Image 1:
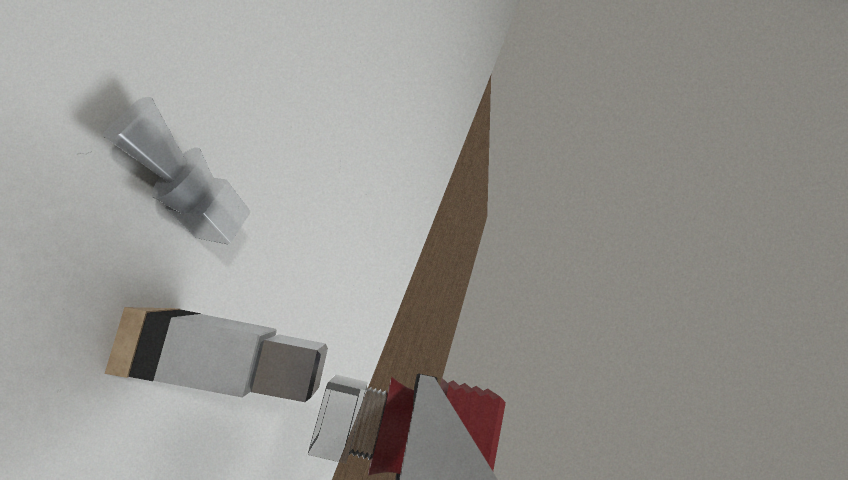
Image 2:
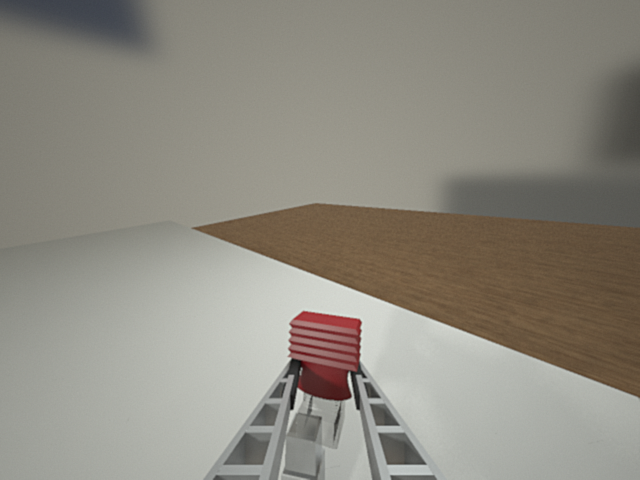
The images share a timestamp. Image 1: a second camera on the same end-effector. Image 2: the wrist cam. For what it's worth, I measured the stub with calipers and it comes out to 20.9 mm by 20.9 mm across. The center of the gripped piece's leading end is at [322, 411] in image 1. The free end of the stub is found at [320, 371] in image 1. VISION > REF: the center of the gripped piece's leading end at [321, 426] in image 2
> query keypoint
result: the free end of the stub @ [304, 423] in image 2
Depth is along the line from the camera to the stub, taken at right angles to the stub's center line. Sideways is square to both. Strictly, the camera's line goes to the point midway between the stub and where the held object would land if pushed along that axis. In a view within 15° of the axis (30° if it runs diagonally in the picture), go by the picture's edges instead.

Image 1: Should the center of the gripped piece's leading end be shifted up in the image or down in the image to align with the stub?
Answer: up

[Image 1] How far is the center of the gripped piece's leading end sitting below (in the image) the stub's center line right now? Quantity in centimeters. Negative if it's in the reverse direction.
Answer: +1.49

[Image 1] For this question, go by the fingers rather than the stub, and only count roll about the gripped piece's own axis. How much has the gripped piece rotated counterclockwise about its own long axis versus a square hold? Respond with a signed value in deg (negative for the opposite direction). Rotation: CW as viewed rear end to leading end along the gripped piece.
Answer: -15.9

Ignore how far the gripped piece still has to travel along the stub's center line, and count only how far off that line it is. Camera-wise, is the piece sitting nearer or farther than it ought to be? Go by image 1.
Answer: nearer

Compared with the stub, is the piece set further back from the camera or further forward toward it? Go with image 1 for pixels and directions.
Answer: Further forward

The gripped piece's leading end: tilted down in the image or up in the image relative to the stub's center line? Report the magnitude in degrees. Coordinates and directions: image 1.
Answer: 2.3 degrees up

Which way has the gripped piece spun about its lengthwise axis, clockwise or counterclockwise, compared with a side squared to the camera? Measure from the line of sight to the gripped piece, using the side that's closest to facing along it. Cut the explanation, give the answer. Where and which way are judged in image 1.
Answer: counterclockwise

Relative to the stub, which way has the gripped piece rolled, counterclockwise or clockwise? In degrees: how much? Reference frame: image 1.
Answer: 4.7 degrees clockwise
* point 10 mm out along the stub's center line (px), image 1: [342, 376]
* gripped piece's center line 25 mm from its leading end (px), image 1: [381, 424]
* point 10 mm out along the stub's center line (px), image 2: [304, 409]
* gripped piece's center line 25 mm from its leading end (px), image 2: [323, 388]
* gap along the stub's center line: 0.55 cm
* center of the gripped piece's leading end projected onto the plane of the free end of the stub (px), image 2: [321, 434]
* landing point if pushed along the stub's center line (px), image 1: [309, 408]
